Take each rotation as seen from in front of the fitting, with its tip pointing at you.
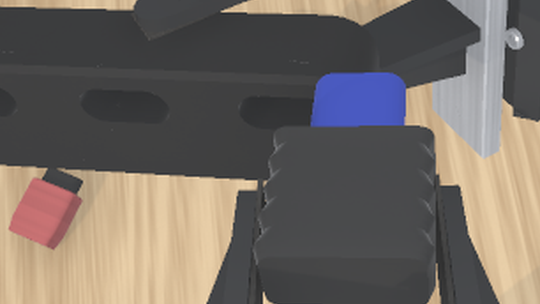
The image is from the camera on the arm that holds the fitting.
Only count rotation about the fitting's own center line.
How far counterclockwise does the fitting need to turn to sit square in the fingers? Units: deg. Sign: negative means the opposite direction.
3.6
